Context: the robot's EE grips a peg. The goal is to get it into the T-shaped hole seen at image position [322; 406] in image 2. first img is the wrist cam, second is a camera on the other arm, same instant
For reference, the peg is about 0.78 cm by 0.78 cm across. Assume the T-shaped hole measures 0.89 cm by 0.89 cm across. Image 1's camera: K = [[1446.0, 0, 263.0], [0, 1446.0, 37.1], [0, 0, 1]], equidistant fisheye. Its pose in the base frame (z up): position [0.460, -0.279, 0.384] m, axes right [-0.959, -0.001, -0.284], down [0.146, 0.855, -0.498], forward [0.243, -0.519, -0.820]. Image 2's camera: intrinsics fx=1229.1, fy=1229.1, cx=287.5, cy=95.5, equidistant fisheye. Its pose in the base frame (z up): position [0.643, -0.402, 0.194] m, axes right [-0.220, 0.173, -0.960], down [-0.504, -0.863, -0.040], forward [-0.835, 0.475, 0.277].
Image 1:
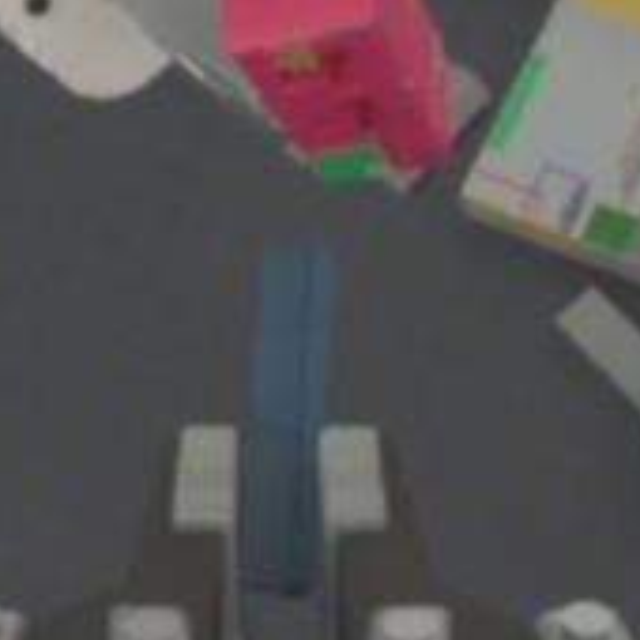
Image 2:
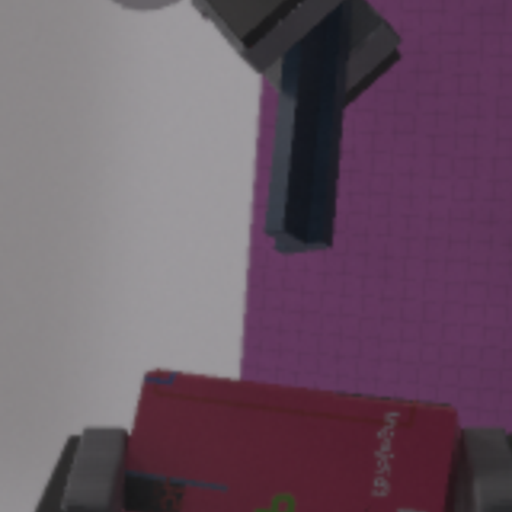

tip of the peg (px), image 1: [295, 255]
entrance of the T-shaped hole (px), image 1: [346, 120]
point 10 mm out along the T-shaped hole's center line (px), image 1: [348, 193]
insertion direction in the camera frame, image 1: [0.00, -0.86, 0.52]
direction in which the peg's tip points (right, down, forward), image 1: [0.07, -0.82, 0.56]
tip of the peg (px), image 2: [291, 242]
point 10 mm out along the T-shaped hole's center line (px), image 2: [335, 332]
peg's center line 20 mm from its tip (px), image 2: [304, 105]
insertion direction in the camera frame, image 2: [-0.18, 0.86, -0.47]
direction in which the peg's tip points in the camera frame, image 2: [-0.09, 0.89, -0.45]
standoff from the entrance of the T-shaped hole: 20.1 mm
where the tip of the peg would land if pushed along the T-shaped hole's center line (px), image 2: [262, 389]
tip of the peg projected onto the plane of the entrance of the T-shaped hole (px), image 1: [294, 100]
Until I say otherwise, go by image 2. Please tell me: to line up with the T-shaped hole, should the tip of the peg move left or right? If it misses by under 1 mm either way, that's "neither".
right
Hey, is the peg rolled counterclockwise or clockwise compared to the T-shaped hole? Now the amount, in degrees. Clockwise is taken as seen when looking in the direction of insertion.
25° clockwise
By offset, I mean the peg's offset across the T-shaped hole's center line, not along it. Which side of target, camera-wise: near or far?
Near.
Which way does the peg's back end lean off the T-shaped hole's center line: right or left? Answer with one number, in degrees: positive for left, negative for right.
5
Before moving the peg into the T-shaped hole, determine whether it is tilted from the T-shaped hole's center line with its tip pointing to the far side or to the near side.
far side
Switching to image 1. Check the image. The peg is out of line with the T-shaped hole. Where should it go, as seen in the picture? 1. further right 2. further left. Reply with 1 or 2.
1
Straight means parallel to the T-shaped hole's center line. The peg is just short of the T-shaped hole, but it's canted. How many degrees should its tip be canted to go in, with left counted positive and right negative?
+4°
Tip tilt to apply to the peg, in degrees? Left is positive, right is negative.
+4°
